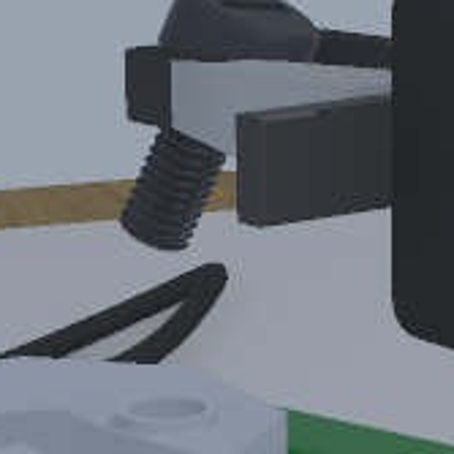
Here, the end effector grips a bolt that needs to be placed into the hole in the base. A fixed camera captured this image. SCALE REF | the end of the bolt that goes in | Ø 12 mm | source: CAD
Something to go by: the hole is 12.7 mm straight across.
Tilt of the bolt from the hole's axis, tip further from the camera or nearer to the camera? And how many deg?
further, 12°
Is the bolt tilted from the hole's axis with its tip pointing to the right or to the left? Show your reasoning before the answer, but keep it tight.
Tip at (152, 234)
30 mm back along its center line: (227, 64)
If it were straight, that would be at (146, 43)
The difference has a component of 79.3 px to the right
At about 6.54 px/mm, that's 79.3 / 6.54 = 12.1 mm
Its tail end leans asin(12.1 / 30) = 24° that way, so its tip points to the left
So: left
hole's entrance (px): (167, 408)
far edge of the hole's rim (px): (166, 398)
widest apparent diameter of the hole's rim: 78 px
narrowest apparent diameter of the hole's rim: 21 px
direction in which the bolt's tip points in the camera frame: [-0.33, 0.82, 0.47]
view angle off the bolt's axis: 69°
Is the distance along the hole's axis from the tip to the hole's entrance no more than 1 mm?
no
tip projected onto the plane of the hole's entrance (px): (157, 404)
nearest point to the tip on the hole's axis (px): (162, 237)
